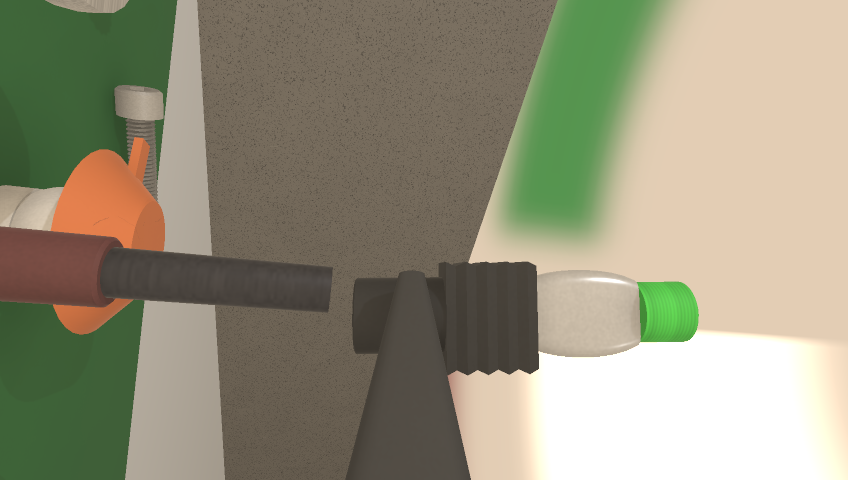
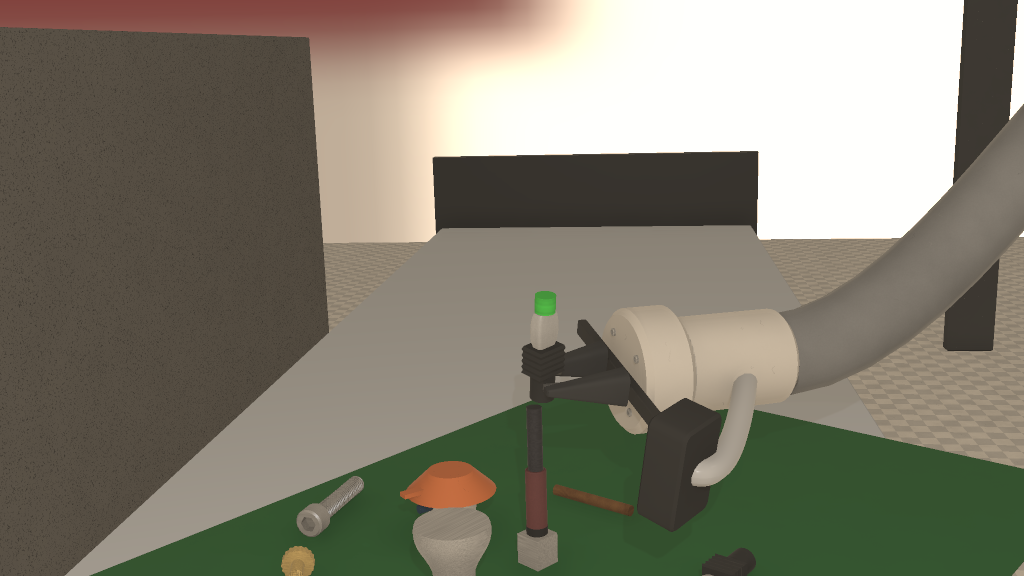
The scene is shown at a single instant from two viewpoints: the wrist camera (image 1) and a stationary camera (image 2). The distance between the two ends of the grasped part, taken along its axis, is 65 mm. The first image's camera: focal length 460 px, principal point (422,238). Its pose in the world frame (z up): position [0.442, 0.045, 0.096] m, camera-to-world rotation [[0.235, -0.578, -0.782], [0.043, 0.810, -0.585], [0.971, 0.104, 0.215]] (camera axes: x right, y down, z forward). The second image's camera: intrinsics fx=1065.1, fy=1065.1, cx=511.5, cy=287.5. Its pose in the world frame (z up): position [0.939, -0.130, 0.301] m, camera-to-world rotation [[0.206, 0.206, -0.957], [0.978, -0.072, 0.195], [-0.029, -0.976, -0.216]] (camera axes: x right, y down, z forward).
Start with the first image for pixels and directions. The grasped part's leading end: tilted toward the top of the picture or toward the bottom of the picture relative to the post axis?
down
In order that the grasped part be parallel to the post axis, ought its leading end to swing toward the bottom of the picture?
no
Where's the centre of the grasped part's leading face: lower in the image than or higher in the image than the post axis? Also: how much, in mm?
lower, 4.6 mm
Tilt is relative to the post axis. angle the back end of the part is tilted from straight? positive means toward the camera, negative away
+10.1°
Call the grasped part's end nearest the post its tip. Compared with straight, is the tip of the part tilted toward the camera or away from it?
The tip is tilted 10.1° away from the camera.
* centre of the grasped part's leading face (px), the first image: (355,315)
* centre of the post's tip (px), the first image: (330,289)
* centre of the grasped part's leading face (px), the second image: (542,397)
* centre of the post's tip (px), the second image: (533,406)
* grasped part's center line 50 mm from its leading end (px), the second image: (544,319)
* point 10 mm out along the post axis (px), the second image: (533,390)
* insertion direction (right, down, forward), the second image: [0.03, 0.98, 0.22]
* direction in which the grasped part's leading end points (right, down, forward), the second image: [-0.02, 0.92, 0.40]
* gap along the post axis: 5.3 mm
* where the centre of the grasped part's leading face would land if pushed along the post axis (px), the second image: (542,405)
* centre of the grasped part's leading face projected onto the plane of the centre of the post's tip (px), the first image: (328,313)
